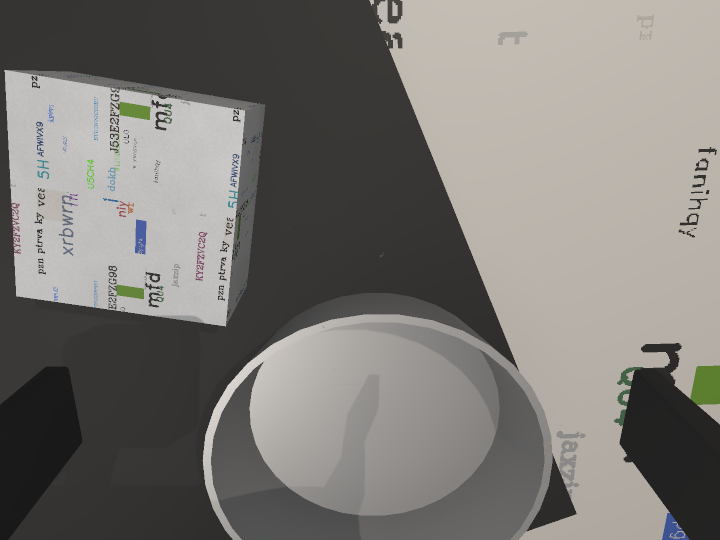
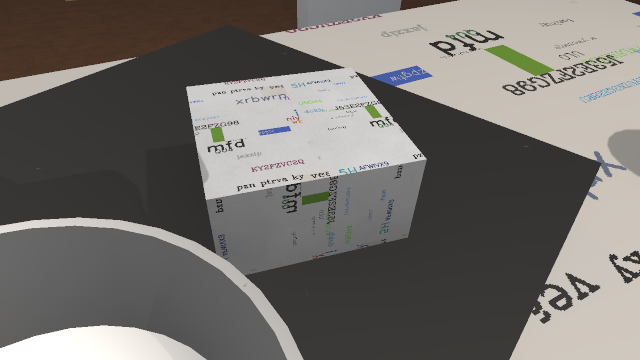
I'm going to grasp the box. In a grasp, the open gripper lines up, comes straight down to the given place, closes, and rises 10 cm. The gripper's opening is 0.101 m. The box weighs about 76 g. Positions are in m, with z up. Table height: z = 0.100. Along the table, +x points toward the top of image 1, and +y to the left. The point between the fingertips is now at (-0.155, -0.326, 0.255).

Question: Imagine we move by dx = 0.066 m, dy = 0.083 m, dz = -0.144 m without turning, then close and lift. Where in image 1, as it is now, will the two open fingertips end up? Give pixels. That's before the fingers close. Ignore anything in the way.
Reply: (14, 52) and (272, 55)

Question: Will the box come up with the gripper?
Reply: No.

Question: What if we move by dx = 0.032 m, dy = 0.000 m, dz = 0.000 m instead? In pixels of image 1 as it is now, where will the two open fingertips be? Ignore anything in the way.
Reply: (41, 239) and (658, 243)
